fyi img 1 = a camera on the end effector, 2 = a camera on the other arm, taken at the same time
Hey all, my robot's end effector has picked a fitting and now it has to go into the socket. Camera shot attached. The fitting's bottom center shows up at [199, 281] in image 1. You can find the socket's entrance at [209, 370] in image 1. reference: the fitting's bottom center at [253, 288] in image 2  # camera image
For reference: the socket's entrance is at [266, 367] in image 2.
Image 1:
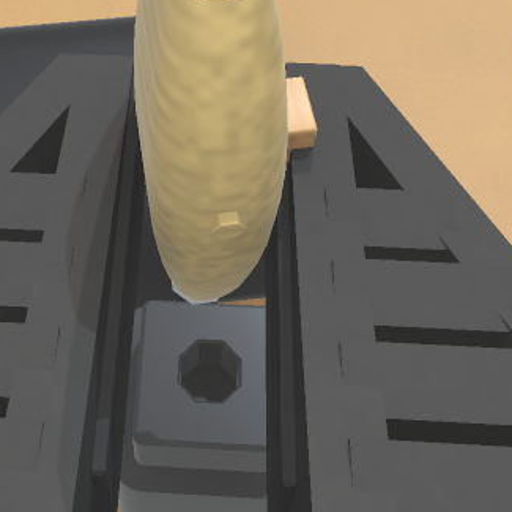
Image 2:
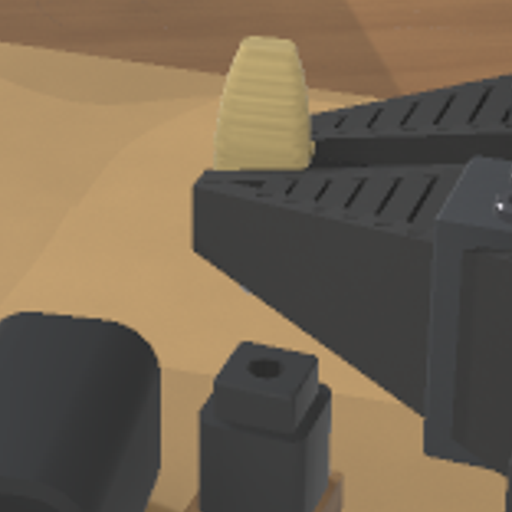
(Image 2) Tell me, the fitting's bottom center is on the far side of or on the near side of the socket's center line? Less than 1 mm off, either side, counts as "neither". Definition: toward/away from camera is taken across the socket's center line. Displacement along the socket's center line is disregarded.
neither

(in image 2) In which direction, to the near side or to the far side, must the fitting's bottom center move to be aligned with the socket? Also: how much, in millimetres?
1 mm to the far side

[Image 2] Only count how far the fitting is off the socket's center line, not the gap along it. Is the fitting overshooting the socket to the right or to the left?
left

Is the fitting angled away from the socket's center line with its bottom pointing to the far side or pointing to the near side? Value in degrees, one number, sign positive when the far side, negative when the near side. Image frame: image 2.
1

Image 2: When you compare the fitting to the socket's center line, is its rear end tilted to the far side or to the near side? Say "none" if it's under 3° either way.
none

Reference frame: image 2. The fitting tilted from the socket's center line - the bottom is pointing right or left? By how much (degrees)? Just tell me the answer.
2° left

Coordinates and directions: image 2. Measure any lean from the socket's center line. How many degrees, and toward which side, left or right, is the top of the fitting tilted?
2 degrees, right
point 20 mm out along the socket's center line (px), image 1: [217, 259]
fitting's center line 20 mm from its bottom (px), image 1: [205, 136]
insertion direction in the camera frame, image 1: [0.01, 0.64, 0.77]
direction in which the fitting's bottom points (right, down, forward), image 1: [0.01, 0.61, 0.79]
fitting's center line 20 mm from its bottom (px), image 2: [261, 156]
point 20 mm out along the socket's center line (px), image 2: [269, 241]
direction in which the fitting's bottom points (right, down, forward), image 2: [-0.03, 0.89, 0.46]
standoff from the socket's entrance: 13 mm
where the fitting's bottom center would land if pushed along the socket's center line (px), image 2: [252, 369]
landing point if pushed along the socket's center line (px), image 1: [197, 350]

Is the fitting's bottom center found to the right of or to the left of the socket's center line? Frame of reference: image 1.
left

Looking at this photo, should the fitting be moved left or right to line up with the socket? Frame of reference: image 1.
It should be moved right.
